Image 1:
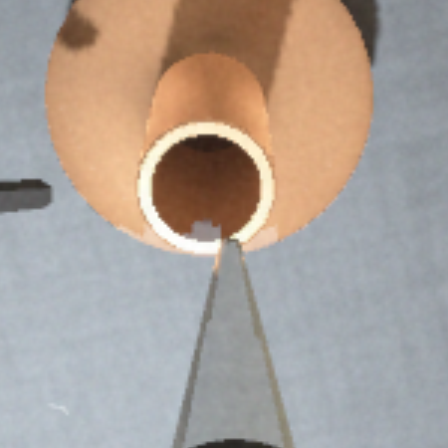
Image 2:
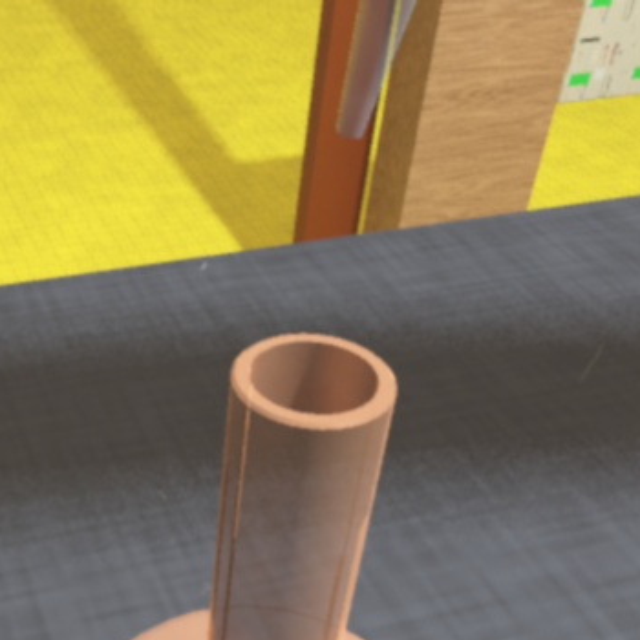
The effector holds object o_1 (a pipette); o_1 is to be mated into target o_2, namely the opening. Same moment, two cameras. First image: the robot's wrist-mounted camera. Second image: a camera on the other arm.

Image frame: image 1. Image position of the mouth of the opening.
(206, 188)
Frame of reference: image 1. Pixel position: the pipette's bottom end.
(229, 247)
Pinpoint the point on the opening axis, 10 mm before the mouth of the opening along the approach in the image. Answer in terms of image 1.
(205, 208)
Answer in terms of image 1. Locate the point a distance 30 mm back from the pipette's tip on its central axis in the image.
(232, 382)
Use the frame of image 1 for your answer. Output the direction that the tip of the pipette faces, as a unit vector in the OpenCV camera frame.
[0.02, -0.51, 0.86]
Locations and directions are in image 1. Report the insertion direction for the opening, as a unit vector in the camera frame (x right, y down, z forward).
[0.02, -0.38, 0.92]
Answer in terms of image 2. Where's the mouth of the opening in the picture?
(313, 376)
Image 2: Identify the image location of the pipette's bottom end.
(348, 132)
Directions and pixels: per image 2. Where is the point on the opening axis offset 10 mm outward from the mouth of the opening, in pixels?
(326, 289)
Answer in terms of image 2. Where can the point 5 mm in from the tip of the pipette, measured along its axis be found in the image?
(365, 75)
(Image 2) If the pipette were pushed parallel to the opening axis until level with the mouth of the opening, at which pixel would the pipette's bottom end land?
(314, 361)
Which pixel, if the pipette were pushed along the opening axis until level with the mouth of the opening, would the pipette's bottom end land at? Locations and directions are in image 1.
(228, 193)
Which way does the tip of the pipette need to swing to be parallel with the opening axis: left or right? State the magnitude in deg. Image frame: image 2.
Right, 8°
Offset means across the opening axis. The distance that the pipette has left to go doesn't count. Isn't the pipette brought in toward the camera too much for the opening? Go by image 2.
No
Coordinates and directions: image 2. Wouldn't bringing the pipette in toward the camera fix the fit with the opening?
Yes
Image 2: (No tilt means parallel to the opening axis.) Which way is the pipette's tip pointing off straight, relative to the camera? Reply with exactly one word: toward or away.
toward
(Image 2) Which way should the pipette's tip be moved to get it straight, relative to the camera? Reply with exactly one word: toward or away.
away
